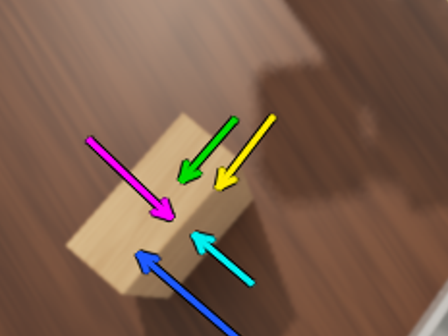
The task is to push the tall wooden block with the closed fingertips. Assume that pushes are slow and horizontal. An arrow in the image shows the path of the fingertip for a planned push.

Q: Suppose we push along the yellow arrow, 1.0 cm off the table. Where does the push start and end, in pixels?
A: From (272, 117) to (218, 186)

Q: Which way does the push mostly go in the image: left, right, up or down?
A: down

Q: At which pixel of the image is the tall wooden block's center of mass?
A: (174, 218)

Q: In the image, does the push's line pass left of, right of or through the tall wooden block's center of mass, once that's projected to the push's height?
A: Through it

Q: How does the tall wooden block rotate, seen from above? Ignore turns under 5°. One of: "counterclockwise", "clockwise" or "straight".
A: straight
